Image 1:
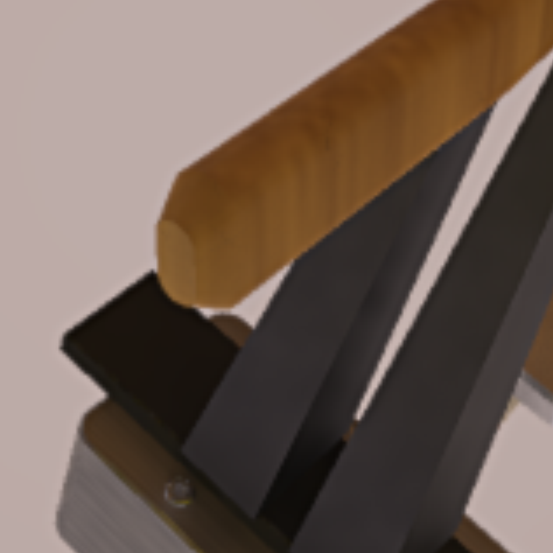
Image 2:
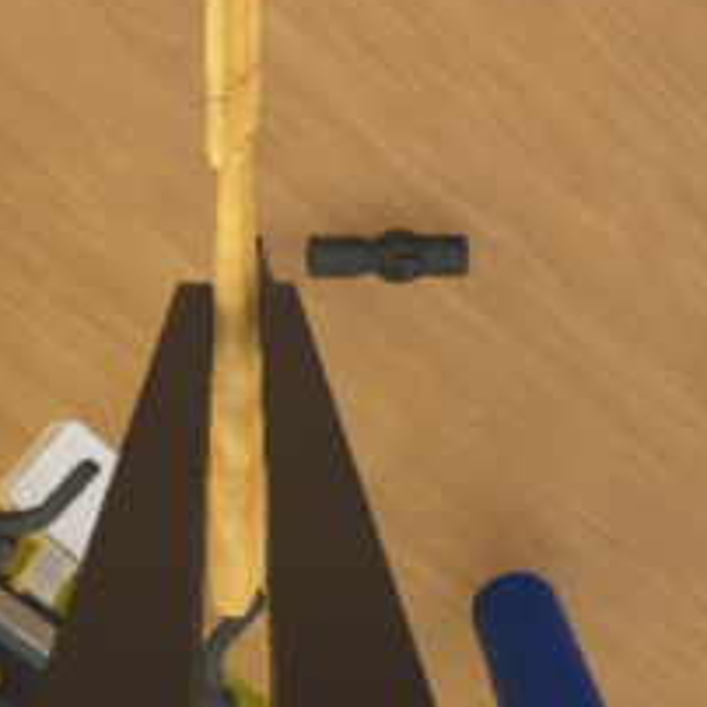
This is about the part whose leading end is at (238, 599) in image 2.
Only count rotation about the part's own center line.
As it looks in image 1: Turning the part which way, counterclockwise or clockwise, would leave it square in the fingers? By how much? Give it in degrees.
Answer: Clockwise, 17.4°

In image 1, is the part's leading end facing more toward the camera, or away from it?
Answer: Toward

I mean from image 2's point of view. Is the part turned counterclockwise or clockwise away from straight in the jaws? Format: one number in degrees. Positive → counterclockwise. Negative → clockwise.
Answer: -17.4
